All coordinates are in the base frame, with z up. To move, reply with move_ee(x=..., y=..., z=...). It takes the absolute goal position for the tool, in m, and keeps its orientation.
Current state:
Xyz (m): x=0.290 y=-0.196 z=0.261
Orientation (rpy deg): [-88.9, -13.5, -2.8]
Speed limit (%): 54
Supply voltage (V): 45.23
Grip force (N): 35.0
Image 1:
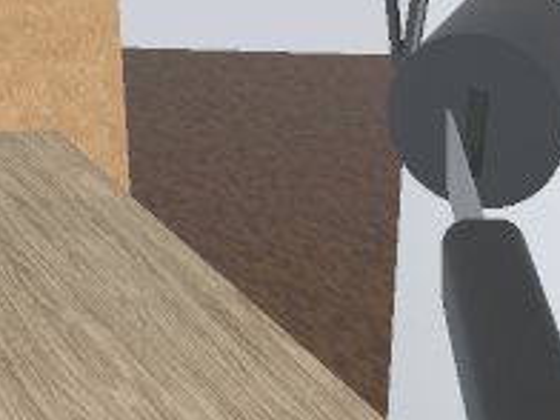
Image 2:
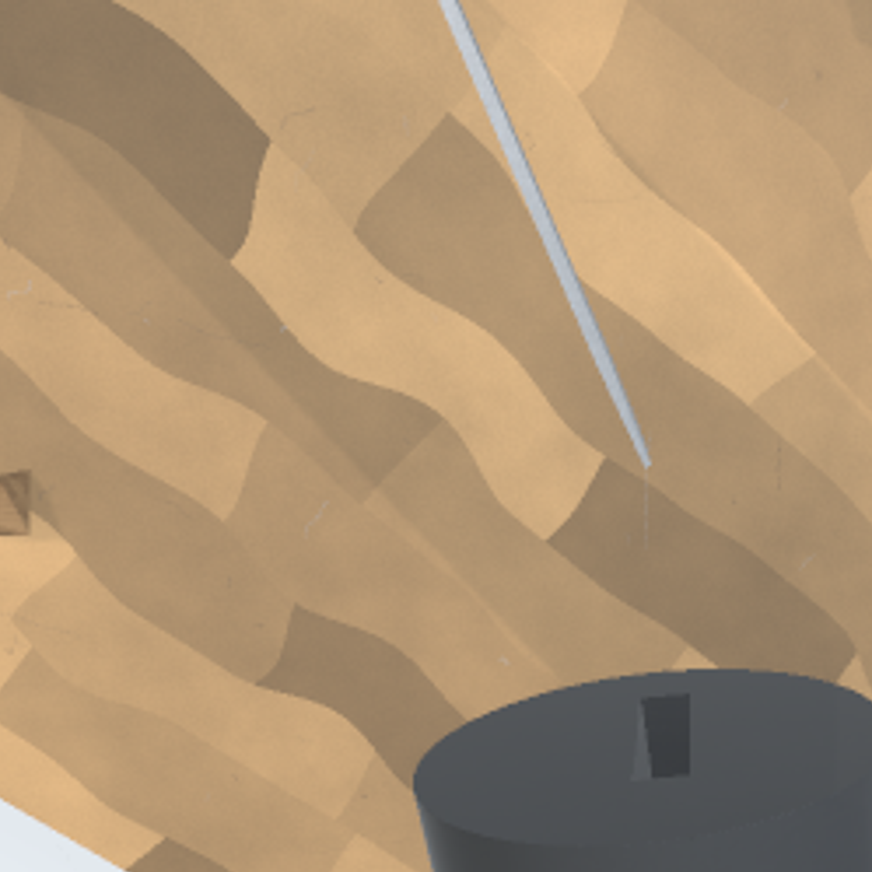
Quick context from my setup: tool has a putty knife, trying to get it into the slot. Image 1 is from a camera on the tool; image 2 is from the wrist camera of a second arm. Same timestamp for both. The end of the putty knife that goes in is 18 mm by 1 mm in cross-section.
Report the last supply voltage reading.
45.23 V
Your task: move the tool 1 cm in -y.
move_ee(x=0.290, y=-0.206, z=0.261)
